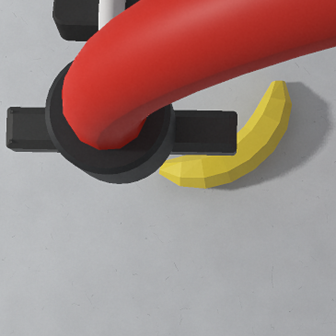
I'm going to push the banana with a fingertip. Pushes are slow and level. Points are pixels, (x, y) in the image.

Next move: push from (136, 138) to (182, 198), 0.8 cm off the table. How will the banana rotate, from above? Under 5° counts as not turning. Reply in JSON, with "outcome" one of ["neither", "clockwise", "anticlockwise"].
{"outcome": "anticlockwise"}
